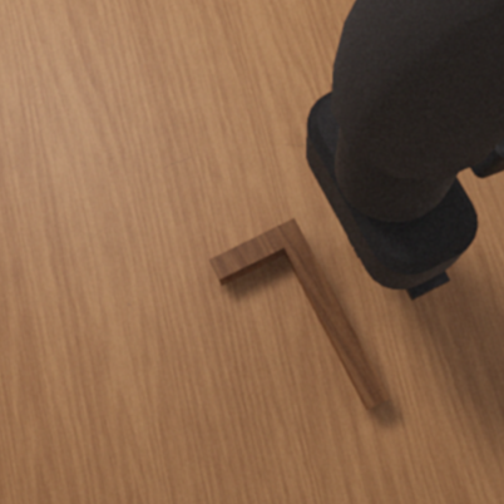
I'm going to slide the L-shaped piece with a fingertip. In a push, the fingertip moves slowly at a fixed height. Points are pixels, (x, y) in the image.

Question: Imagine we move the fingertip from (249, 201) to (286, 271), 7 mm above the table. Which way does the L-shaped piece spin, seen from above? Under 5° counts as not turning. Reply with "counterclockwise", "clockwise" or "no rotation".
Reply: no rotation
